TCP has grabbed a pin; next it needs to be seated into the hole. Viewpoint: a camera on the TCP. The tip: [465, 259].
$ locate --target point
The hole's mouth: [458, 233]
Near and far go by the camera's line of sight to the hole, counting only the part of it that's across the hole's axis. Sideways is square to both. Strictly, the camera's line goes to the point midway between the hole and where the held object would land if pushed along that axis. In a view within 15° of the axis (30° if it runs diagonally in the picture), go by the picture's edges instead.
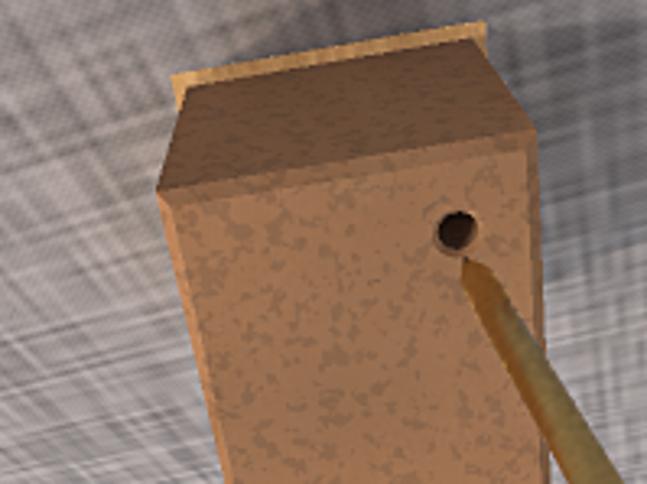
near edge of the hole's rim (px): [452, 215]
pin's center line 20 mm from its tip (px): [525, 363]
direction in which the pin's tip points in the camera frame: [-0.08, -0.52, 0.85]
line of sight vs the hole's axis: 24°
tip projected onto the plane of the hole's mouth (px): [455, 233]
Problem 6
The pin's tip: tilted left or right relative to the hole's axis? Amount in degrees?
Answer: 4° left
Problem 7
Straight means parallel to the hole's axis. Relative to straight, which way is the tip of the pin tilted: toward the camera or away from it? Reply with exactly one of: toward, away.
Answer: toward
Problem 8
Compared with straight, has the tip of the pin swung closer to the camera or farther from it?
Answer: closer
